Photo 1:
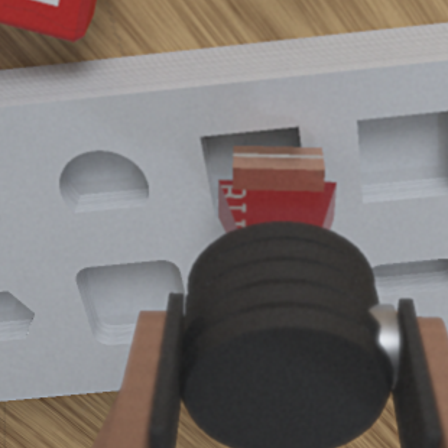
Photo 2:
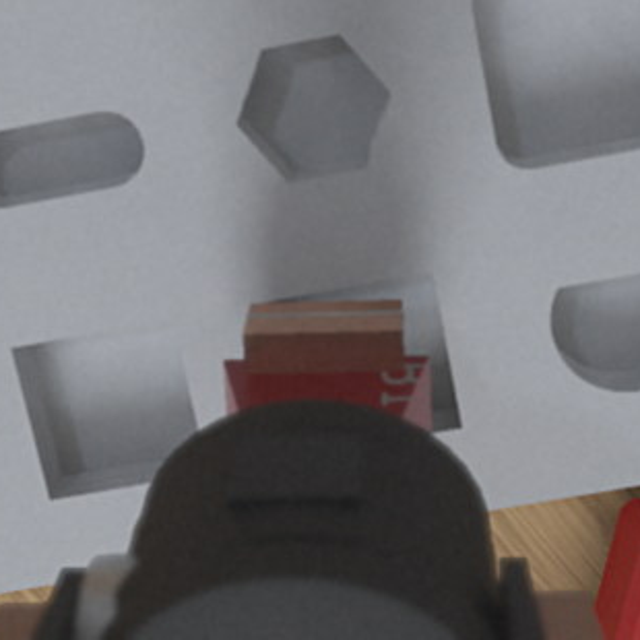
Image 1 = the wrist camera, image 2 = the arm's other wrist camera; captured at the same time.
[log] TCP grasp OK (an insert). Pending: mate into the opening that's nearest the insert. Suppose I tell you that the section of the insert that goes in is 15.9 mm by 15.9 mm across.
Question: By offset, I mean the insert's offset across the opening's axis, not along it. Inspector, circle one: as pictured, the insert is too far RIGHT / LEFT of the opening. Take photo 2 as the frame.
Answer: Left
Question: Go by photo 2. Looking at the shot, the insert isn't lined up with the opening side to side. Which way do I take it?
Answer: Right
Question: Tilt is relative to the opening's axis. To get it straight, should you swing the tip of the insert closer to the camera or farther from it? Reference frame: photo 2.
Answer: farther
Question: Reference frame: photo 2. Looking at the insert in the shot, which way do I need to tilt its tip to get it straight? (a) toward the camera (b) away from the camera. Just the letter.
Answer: b
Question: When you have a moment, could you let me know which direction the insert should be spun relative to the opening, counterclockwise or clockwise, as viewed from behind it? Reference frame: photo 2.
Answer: Counterclockwise
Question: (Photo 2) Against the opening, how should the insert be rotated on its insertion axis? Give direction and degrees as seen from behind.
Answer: Anticlockwise 9°
